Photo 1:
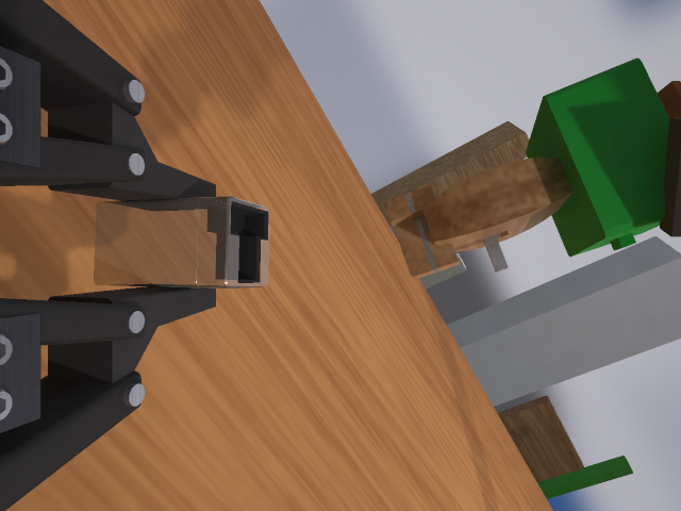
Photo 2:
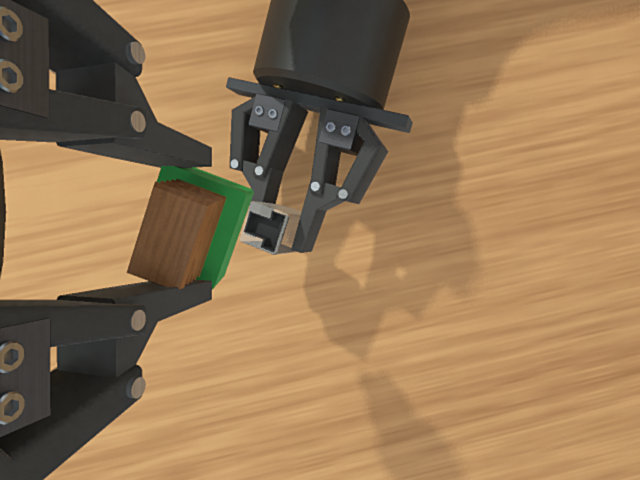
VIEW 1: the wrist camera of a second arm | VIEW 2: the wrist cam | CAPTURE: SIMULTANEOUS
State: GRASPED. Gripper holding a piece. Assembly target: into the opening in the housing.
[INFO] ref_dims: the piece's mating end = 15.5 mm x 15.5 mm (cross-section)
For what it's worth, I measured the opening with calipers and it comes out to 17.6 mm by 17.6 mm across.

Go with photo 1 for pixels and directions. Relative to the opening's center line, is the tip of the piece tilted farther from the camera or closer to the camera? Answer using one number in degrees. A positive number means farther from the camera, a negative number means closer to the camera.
-5

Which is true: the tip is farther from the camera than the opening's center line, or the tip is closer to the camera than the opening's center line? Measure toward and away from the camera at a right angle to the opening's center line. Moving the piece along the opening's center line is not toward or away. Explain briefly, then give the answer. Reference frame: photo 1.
Photo 1: tip at (401, 243), opening at (250, 244)
Photo 2: tip at (224, 210), opening at (263, 227)
Let g be the gap along the axis, d the offset away from photo 1's camera, and s the offset downward in photo 1
s ≈ 0.0 mm
In photo 1 it looks 31.3 mm out along the axis: 0.88 g + 0.48 d = 31.3
In photo 2 it looks -7.0 mm across the axis (down is positive): 0.97 d - 0.25 s = -7.0
Solving: g = 39.5 mm, d = -7.2 mm
Answer: closer

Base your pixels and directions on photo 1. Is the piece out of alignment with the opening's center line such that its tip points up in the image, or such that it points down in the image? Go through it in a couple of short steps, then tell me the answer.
Tip at (401, 243)
30 mm back along its center line: (544, 191)
If it were straight, that would be at (556, 243)
The difference has a component of 52.2 px up in the image
At about 5.16 px/mm, that's 52.2 / 5.16 = 10.1 mm
Its rear end leans asin(10.1 / 30) = 20° that way, so its tip points down in the image
Answer: down

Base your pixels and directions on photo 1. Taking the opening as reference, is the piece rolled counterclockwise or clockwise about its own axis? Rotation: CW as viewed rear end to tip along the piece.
clockwise
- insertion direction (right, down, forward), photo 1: [-0.95, 0.00, 0.31]
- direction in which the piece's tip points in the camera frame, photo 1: [-0.91, 0.34, 0.22]
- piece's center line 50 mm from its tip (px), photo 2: (185, 229)
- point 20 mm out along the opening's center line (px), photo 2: (243, 227)
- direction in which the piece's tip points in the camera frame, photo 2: [0.01, -0.18, 0.98]
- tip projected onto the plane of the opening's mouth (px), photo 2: (266, 213)
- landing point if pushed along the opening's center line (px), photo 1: (235, 244)

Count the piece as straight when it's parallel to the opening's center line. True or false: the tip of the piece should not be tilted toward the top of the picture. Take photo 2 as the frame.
True
